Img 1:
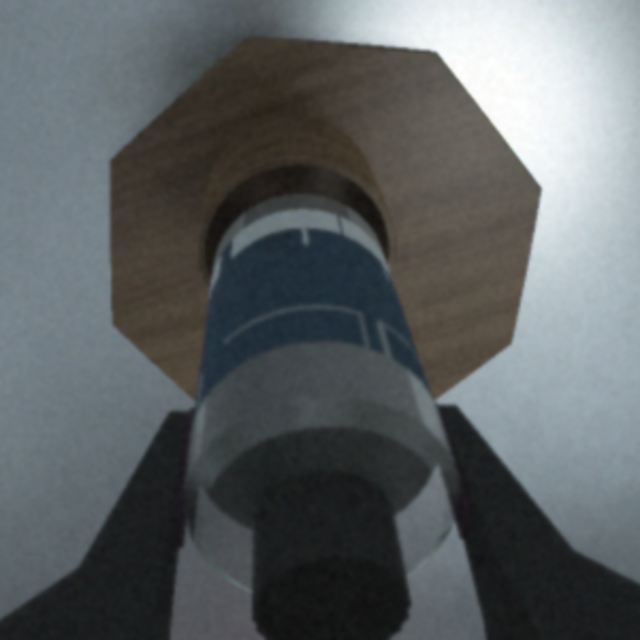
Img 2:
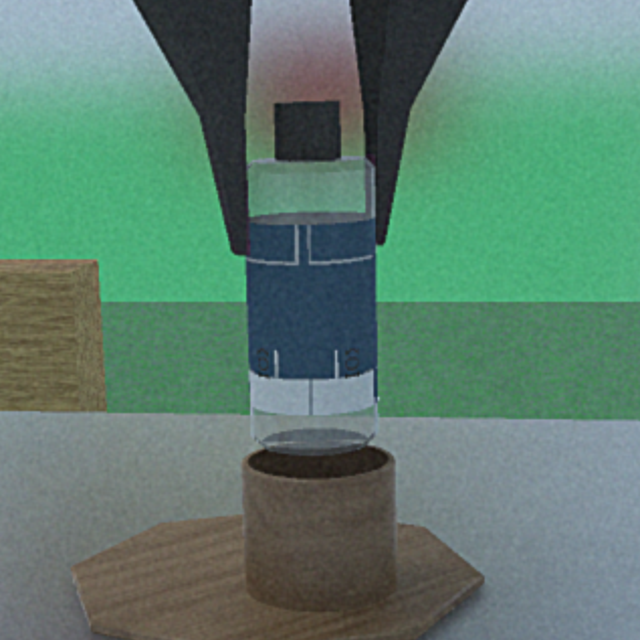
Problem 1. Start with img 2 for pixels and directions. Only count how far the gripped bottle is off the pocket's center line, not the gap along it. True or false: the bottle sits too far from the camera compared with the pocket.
True
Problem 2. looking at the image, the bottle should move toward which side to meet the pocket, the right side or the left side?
the right side
